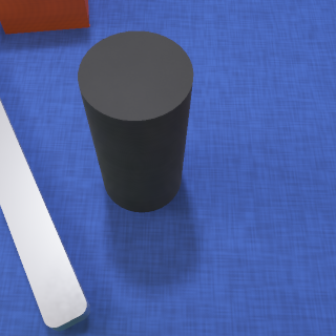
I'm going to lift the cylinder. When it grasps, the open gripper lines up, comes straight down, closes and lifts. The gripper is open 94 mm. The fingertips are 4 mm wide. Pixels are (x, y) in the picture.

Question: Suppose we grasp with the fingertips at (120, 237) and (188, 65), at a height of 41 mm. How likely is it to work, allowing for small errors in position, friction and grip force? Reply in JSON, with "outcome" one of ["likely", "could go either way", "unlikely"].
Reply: {"outcome": "could go either way"}
